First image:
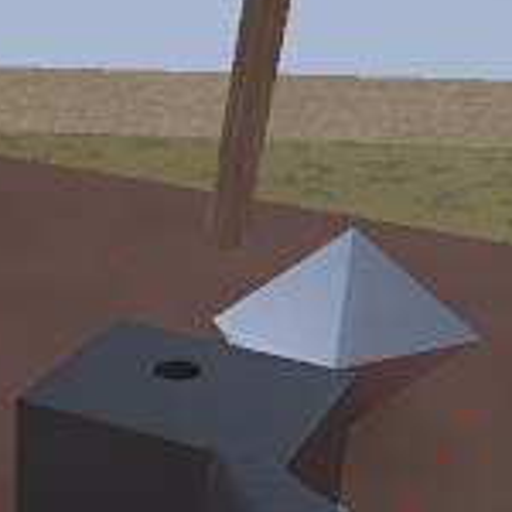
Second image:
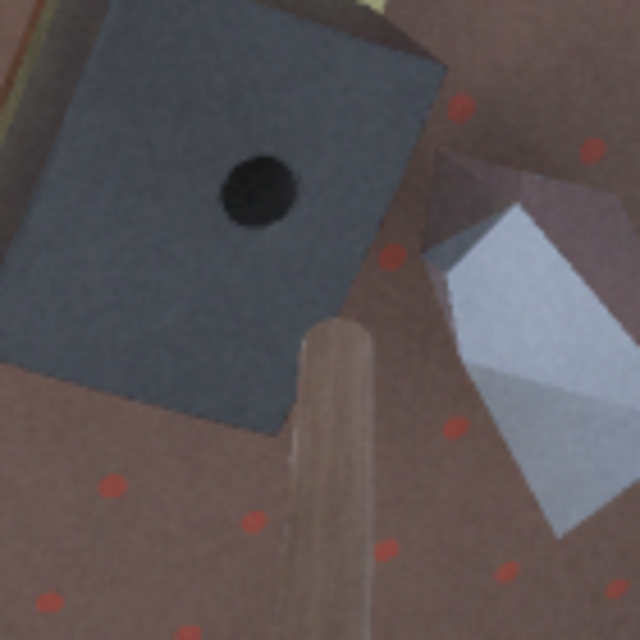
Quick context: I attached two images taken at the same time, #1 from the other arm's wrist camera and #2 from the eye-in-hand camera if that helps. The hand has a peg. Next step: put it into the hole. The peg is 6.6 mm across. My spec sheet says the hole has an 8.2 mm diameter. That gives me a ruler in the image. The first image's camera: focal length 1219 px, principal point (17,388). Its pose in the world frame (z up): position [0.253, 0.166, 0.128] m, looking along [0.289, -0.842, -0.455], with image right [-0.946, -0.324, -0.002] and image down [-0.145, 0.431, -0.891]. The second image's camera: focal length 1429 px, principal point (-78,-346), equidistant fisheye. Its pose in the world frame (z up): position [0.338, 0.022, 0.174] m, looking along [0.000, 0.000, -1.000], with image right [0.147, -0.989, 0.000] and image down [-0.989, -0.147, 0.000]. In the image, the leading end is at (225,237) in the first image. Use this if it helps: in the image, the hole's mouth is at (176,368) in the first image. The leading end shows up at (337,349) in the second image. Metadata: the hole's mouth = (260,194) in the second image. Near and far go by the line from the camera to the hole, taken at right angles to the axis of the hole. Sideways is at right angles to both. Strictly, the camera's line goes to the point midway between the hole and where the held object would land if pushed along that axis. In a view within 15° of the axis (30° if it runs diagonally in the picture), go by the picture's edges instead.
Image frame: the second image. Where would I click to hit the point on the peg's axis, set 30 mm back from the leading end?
(326,556)
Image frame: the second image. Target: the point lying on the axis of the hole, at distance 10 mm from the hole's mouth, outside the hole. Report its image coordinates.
(283,230)
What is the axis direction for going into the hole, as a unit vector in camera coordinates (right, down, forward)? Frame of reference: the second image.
[0.00, 0.00, 1.00]
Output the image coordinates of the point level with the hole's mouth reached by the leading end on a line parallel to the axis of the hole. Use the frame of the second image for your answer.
(277,249)
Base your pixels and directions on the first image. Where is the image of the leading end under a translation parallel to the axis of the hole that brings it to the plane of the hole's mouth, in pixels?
(215,365)
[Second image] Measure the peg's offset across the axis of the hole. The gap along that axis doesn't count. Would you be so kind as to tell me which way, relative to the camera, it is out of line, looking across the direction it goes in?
Away from the camera
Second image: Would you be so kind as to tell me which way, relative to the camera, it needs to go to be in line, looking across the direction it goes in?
Toward the camera
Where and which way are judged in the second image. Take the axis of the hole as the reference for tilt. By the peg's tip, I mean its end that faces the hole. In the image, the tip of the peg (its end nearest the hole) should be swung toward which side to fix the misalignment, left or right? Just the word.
left
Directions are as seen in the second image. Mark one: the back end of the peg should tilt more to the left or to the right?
right
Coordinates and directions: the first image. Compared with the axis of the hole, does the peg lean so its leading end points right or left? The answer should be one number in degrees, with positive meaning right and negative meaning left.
-4
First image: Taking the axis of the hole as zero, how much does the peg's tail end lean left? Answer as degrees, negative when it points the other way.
-4
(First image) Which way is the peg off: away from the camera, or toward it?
away
